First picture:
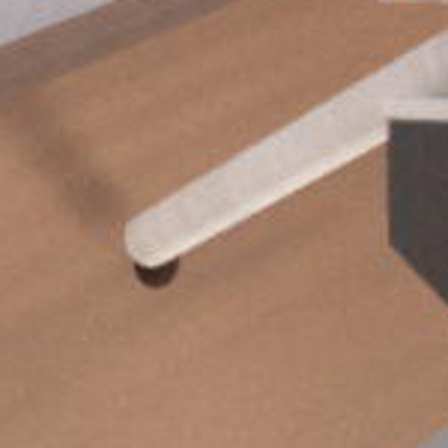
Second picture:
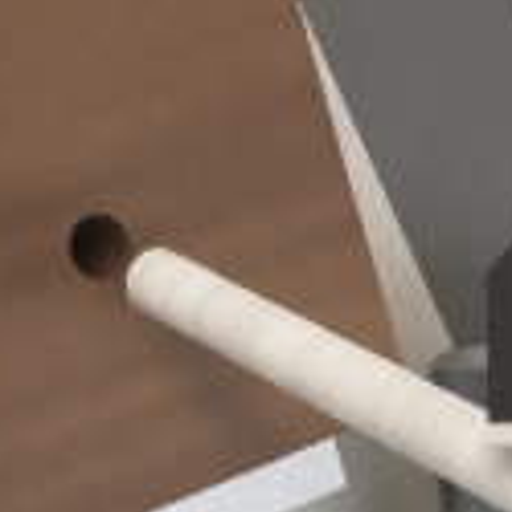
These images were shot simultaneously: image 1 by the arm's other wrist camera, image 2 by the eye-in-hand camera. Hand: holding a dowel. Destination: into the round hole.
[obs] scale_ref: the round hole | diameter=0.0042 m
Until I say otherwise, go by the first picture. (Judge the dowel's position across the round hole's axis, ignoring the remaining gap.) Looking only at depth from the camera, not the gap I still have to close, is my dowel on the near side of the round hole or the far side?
It's on the near side.
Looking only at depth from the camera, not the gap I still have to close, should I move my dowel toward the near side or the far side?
Toward the far side.
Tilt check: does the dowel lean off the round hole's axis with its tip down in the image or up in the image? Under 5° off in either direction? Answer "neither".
down
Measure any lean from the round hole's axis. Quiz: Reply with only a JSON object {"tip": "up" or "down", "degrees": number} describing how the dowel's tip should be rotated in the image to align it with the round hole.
{"tip": "up", "degrees": 20}
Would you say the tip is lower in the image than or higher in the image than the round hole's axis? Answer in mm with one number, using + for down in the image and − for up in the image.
-1.6
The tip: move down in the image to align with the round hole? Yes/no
yes
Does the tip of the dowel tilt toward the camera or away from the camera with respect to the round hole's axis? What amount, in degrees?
5° away
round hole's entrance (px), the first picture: (157, 262)
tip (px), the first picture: (148, 240)
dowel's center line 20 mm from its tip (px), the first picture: (290, 158)
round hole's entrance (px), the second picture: (100, 247)
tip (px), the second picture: (155, 280)
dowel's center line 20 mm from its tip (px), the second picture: (339, 377)
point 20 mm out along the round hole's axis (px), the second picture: (284, 212)
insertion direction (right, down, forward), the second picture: [-0.64, 0.01, 0.77]
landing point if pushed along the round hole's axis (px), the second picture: (134, 283)
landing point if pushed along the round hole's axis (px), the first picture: (130, 237)
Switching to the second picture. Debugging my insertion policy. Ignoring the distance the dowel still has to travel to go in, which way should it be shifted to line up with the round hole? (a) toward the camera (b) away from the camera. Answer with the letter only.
a
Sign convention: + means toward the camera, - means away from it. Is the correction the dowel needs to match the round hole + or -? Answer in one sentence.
The correction is +.
